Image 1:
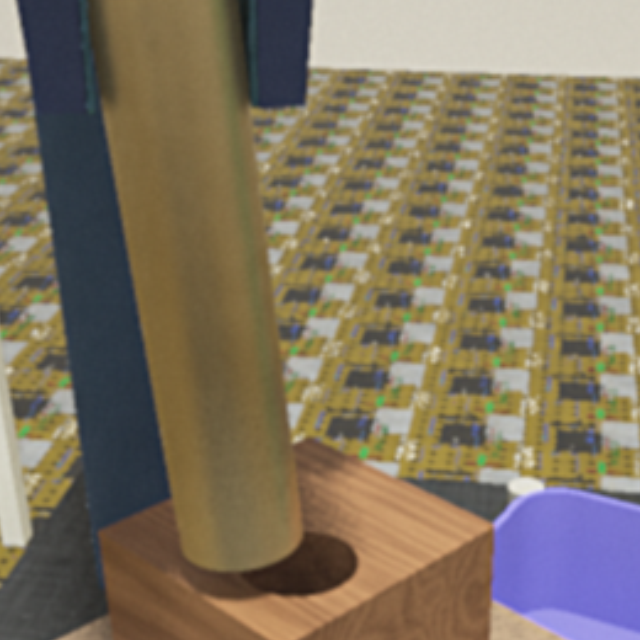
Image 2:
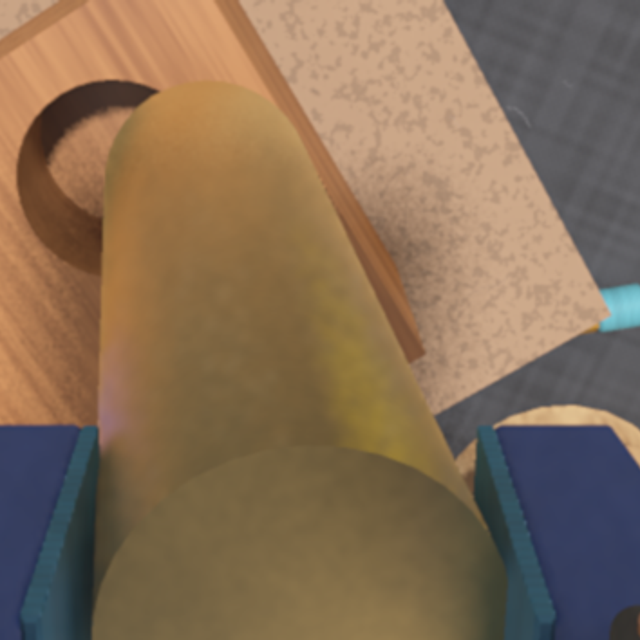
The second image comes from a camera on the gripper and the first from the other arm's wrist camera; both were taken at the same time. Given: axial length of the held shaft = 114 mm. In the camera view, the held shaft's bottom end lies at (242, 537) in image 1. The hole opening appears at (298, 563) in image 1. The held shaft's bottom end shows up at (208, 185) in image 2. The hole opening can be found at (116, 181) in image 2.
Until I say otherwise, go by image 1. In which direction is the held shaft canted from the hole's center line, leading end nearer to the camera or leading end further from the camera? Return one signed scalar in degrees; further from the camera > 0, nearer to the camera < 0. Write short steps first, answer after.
If it were straight, the held shaft would be seen about 58° from end-on
It's seen about 59° from end-on
Its tail end leans 59 - 58 = 1° further from the camera, so its leading end points nearer to the camera
=> -1
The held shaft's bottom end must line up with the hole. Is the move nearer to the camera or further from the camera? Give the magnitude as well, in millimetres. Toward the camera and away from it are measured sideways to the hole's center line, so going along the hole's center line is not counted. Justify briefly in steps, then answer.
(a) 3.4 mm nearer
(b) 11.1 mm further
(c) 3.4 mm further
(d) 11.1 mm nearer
Image 1: leading end at (242, 537), hole at (298, 563)
Image 2: leading end at (208, 185), hole at (116, 181)
Let g be the gap along the axis, d the offset away from image 1's camera, and s the offset to the right in image 1
s ≈ -12.1 mm
In image 1 it looks 6.1 mm out along the axis: 0.84 g + 0.55 d + 0.01 s = 6.1
In image 2 it looks -3.1 mm out along the axis: 0.24 g + 0.95 d + 0.18 s = -3.1
Solving: g = 9.6 mm, d = -3.4 mm
=> c
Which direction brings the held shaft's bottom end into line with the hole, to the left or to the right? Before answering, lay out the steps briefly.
Leading end at (242, 537), hole at (298, 563)
Gap along the axis ≈ 9.7 mm
Pushed straight in, it lands at (245, 574)
Its miss has a component of 54.4 px to the left
Scale that way ≈ 4.51 px/mm
Offset = 54.4 / 4.51 = 12.1 mm
=> Right
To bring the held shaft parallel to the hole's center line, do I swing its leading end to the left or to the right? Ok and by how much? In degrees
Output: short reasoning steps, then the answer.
Leading end at (242, 537)
50 mm back along its center line: (210, 324)
If it were straight, that would be at (227, 323)
The difference has a component of 17.6 px to the left
At about 5.09 px/mm, that's 17.6 / 5.09 = 3.5 mm
Its tail end leans asin(3.5 / 50) = 4° that way, so its leading end points to the right
=> Left, 4°
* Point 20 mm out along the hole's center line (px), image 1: (295, 485)
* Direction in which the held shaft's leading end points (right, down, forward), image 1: [0.07, 0.86, 0.51]
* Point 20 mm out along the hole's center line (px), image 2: (105, 219)
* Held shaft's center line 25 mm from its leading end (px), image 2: (219, 240)
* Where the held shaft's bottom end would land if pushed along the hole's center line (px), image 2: (209, 168)
